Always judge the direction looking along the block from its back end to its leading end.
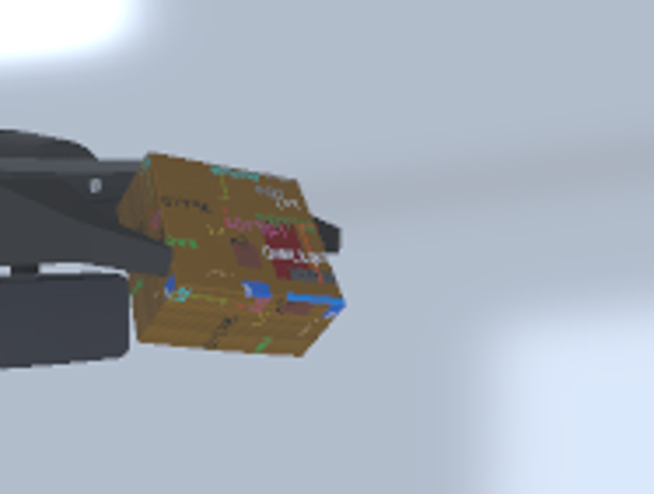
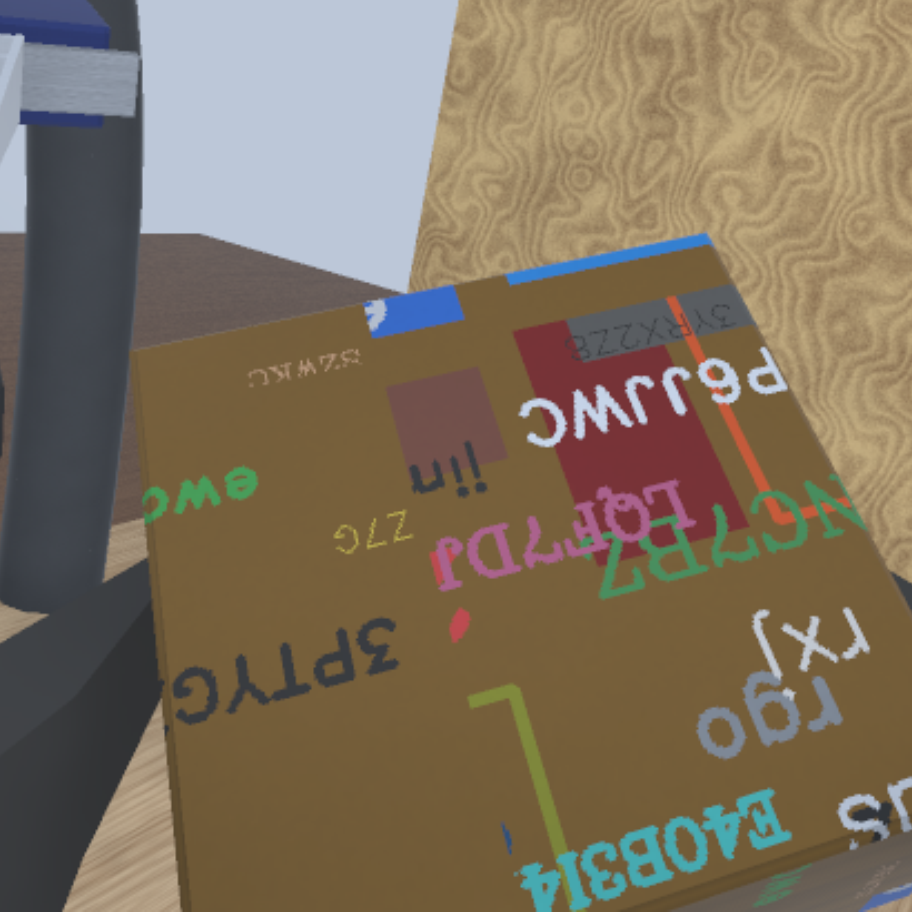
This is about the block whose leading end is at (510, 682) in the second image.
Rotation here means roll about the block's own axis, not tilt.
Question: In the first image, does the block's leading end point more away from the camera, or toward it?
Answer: toward

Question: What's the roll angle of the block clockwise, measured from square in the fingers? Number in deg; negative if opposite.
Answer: -17
